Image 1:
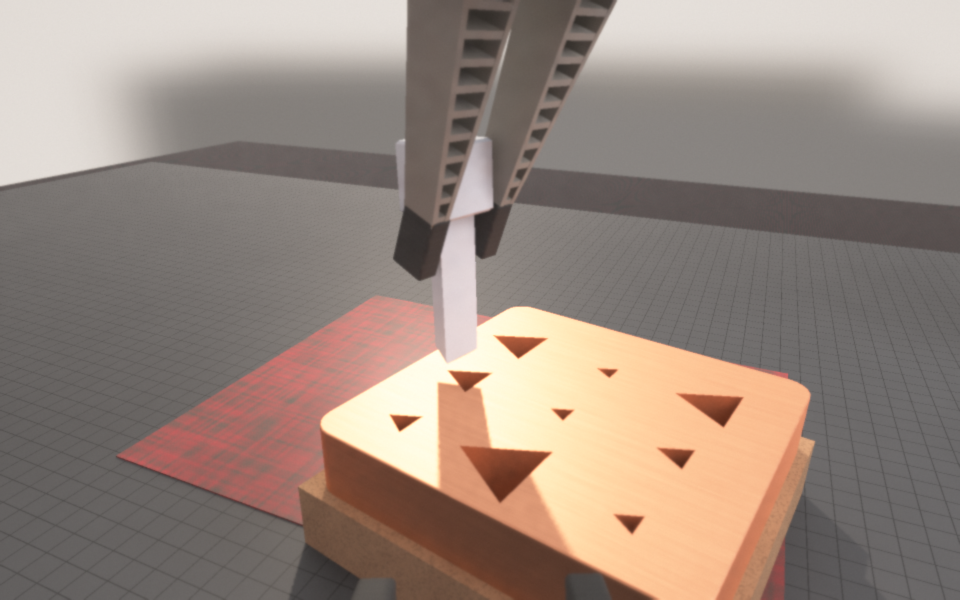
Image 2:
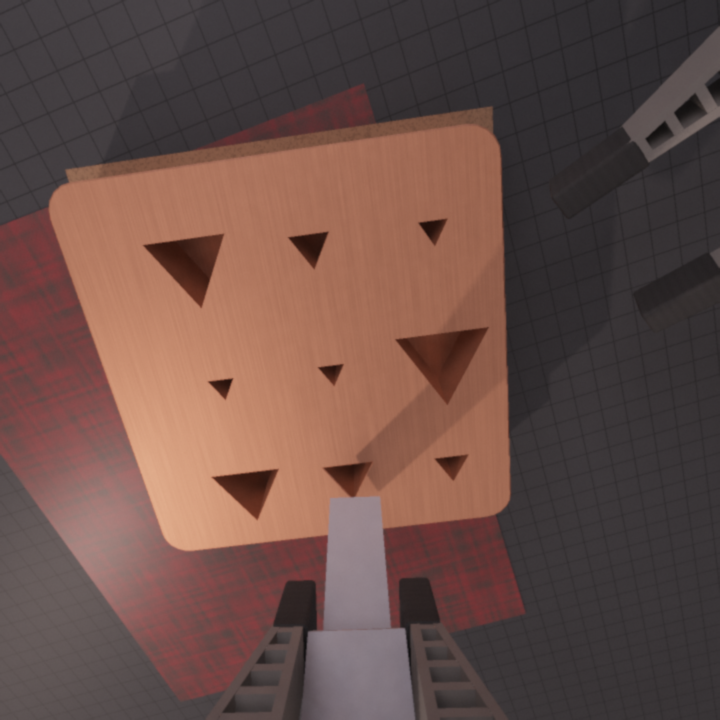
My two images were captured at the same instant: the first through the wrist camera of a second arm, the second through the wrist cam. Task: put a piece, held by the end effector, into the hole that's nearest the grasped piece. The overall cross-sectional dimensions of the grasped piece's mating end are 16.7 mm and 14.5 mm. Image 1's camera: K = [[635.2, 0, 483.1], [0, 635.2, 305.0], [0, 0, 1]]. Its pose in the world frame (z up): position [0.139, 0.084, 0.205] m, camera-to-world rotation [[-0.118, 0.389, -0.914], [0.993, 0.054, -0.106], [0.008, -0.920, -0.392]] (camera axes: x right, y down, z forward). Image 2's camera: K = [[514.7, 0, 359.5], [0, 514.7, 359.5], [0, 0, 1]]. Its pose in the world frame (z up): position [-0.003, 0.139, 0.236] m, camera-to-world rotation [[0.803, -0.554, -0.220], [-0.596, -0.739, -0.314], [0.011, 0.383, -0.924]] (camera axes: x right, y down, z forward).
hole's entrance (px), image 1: [468, 377]
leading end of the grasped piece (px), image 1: [453, 354]
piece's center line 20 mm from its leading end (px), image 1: [451, 305]
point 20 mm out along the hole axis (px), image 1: [468, 330]
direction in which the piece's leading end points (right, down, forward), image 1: [0.02, 0.93, 0.37]
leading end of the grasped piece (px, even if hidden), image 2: [355, 506]
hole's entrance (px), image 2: [349, 477]
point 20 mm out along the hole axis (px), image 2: [349, 514]
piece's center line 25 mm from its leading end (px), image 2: [356, 563]
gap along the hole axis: 8.4 mm
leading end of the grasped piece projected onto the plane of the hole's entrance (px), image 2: [355, 491]
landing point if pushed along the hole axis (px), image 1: [453, 374]

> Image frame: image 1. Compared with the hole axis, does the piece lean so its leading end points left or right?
right

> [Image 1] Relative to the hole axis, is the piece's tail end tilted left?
yes

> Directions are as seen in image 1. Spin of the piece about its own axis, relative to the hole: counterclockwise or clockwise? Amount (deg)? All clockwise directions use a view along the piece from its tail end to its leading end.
6° clockwise

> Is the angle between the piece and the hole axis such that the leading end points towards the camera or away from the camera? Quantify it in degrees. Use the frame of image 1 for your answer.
1° towards

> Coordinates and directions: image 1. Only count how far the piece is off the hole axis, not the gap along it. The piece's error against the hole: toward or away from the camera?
Away

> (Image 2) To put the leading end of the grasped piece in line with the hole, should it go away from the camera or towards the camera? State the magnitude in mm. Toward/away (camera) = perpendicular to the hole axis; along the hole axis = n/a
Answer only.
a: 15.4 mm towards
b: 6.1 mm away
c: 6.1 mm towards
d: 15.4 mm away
c

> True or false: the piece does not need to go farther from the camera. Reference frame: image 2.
True
